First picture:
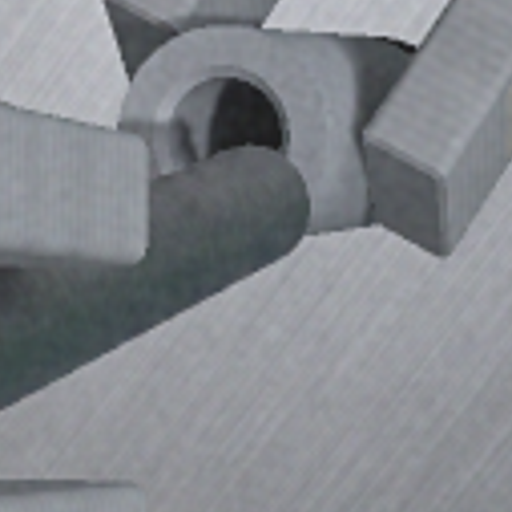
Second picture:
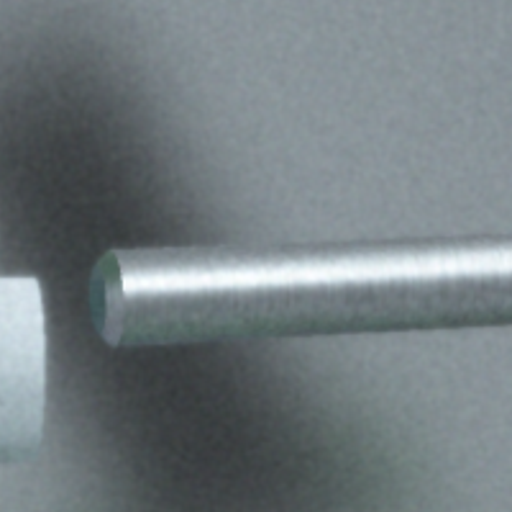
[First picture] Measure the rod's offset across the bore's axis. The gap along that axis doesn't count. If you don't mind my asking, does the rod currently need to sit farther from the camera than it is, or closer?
farther

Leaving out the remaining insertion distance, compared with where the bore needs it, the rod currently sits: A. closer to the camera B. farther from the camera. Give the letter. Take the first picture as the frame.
A

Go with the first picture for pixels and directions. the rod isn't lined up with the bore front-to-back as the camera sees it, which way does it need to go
back, away from the camera

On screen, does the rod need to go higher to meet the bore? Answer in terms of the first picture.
Yes

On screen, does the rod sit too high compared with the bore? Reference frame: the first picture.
No

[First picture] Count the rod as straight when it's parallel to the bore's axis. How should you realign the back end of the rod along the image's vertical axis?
Tilt it up

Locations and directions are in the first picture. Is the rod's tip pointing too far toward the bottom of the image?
No
